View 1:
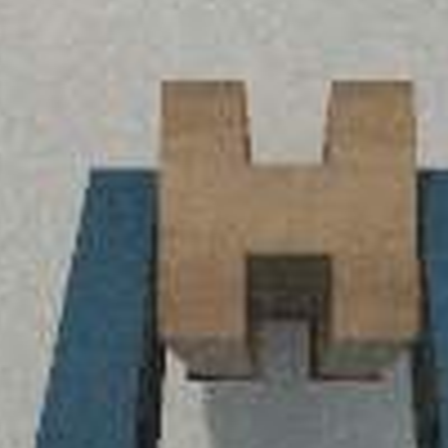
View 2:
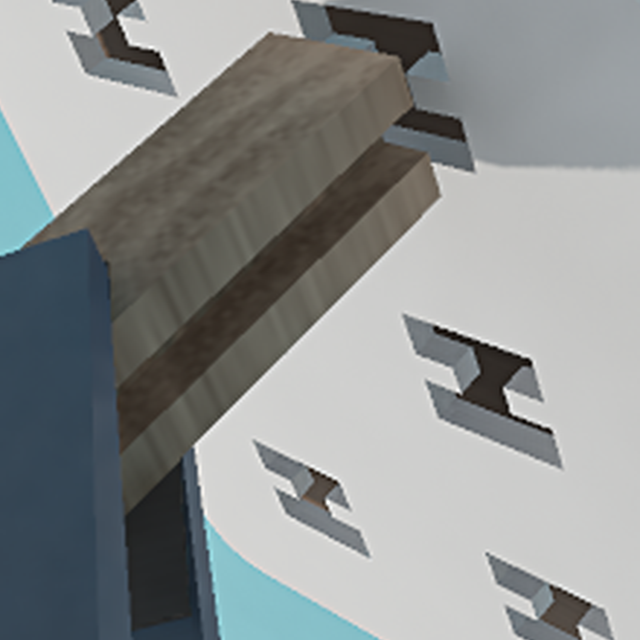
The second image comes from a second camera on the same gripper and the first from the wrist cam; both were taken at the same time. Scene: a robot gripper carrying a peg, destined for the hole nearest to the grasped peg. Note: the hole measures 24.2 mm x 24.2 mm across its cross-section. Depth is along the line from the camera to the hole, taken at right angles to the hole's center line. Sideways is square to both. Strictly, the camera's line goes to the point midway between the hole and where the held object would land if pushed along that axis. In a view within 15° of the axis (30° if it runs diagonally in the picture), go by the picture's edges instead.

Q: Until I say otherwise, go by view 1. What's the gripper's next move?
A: It's lined up and straight, so slide it straight in.
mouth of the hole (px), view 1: (285, 281)
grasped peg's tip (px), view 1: (286, 280)
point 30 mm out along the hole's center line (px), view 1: (284, 256)
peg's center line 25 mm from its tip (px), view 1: (286, 257)
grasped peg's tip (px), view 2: (354, 113)
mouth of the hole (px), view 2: (382, 85)
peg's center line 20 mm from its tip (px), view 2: (255, 205)
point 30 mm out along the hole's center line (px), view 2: (236, 223)
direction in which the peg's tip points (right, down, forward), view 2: [0.69, -0.61, 0.39]
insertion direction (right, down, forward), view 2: [0.69, -0.61, 0.39]
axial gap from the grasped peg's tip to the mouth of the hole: 0.64 cm
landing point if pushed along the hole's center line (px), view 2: (384, 84)
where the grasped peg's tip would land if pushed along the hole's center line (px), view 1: (286, 284)
